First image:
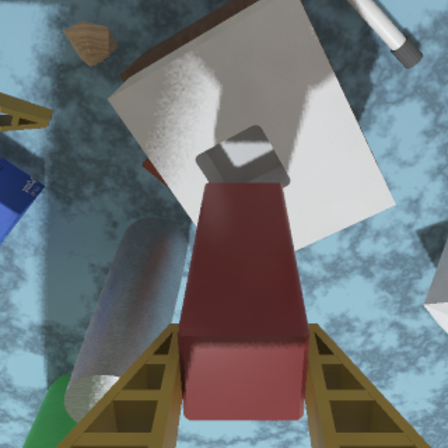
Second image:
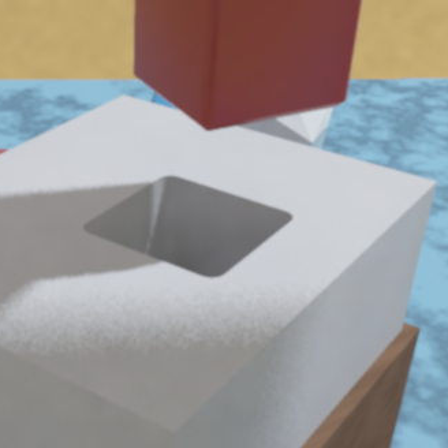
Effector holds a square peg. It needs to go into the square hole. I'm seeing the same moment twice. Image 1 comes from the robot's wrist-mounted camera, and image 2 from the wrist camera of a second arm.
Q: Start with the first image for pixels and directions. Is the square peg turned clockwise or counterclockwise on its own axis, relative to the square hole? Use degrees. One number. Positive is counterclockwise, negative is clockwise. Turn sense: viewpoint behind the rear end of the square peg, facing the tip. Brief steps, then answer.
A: Across its tip, its midline runs from (208, 215) to (278, 215)
Matched to the square hole, that would run from (213, 230) to (274, 200)
So it's rolled about 29° clockwise
So: -29

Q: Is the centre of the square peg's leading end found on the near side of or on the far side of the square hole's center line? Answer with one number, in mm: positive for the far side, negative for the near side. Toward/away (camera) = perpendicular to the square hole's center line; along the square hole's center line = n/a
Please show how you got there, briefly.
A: The first image: tip at (243, 215), square hole at (243, 170)
The second image: tip at (235, 92), square hole at (189, 221)
Let g be the gap along the axis, d the offset away from the first image's camera, and s the offset to the right in the first image
s ≈ -0.2 mm
In the first image it looks 15.9 mm out along the axis: 0.41 g + 0.91 d = 15.9
In the second image it looks 22.0 mm out along the axis: 0.88 g + 0.24 d + 0.41 s = 22.0
Solving: g = 23.2 mm, d = 7.0 mm
So: 7.0

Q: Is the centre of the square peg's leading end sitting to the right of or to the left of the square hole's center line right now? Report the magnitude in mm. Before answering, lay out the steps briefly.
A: Tip at (243, 215), square hole at (243, 170)
Gap along the axis ≈ 23.1 mm
Pushed straight in, it lands at (243, 187)
Its miss has a component of 0.6 px left
Scale that way ≈ 2.53 px/mm
Offset = 0.6 / 2.53 = 0.2 mm
So: 0.2 mm left

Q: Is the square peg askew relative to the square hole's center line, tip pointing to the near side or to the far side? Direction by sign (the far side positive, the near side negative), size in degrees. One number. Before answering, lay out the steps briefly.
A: If it were straight, the square peg would be seen about 30° from end-on
It's seen about 29° from end-on
Its rear end leans 30 - 29 = 1° to the near side, so its tip points to the far side
So: 1
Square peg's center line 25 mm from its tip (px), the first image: (243, 255)
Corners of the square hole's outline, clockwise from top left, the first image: (192, 157), (258, 122), (292, 183), (229, 214)
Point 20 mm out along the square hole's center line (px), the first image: (243, 193)
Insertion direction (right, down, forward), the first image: [-0.01, -0.43, 0.90]
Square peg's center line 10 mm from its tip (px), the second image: (240, 32)
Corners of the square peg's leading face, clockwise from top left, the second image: (138, 79), (259, 59), (339, 106), (206, 131)
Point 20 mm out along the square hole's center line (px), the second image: (196, 115)
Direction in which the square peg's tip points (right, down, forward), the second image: [0.01, 0.81, 0.58]
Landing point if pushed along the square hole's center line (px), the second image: (224, 214)
